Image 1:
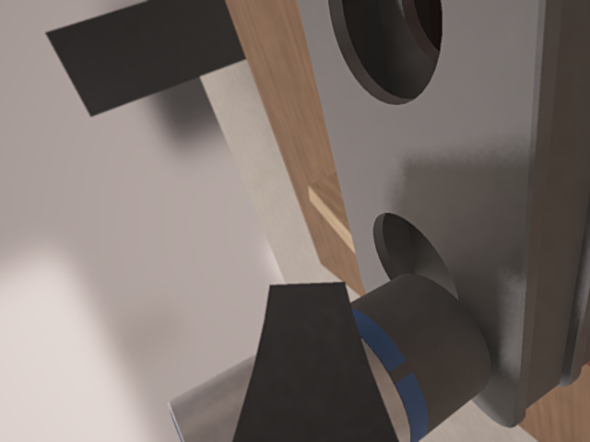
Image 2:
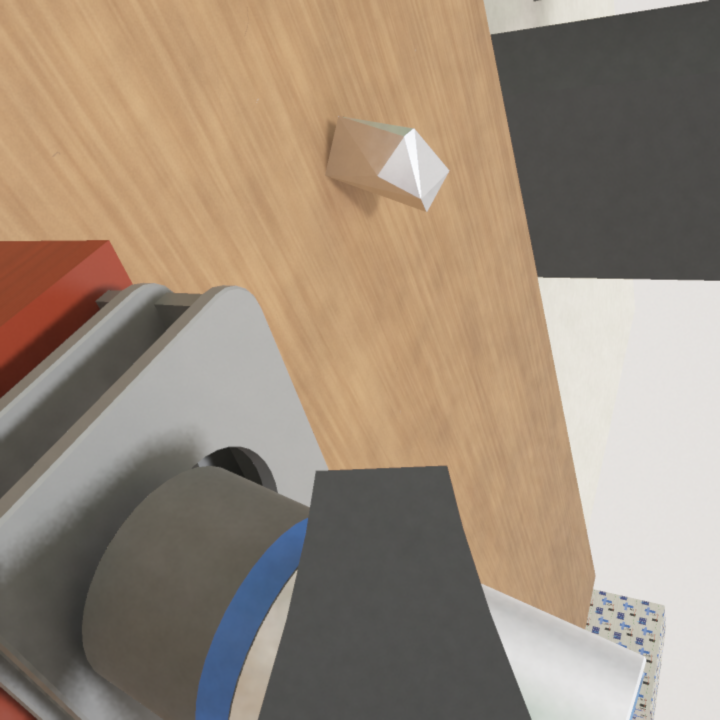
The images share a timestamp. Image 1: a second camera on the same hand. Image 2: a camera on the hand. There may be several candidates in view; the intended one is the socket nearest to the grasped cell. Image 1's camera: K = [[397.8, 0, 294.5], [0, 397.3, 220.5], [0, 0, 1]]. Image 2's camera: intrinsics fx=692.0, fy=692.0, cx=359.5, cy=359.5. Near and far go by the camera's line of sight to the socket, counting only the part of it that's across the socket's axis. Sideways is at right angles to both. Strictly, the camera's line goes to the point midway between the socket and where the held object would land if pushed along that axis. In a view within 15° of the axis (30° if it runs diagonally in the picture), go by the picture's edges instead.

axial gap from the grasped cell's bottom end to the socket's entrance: 3.4 mm
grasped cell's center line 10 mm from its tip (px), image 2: (238, 606)
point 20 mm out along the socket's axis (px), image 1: (331, 315)
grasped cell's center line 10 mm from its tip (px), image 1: (397, 356)
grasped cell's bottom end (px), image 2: (173, 570)
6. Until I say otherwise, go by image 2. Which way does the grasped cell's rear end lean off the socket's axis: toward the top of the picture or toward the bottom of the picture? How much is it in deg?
down, 9.9 degrees
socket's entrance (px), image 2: (222, 543)
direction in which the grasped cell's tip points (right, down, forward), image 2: [-0.85, -0.27, 0.45]
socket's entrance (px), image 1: (411, 269)
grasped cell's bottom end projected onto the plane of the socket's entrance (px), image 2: (152, 563)
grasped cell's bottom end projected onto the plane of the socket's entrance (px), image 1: (446, 324)
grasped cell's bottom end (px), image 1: (433, 332)
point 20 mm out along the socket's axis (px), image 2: (349, 577)
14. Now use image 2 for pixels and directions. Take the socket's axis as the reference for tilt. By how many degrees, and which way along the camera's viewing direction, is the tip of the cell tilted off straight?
5.2° toward the camera
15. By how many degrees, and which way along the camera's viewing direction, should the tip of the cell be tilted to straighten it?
5.2° away from the camera
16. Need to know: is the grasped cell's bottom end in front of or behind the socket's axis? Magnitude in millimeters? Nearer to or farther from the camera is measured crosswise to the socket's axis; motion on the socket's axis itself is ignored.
in front, 12.0 mm
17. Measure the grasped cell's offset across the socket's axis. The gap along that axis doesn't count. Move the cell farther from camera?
Yes
